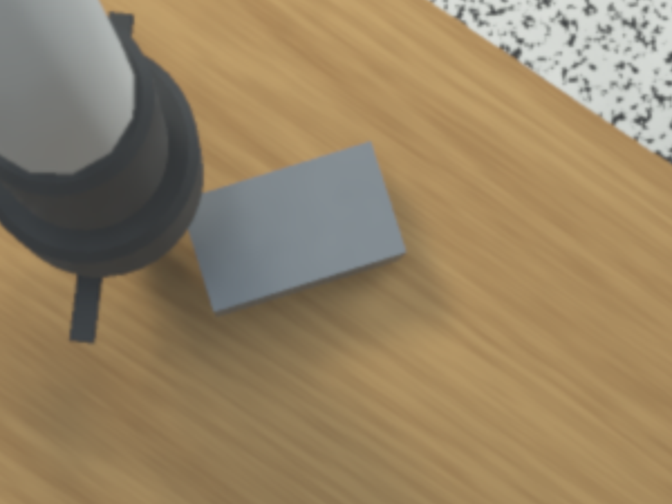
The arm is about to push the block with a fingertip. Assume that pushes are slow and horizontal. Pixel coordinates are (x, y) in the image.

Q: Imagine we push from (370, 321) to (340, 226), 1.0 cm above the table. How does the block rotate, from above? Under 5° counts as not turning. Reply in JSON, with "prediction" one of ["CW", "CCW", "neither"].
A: {"prediction": "CCW"}

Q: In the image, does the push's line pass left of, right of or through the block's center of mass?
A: Right of it

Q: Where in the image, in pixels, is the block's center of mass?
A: (291, 231)

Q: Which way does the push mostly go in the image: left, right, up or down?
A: up
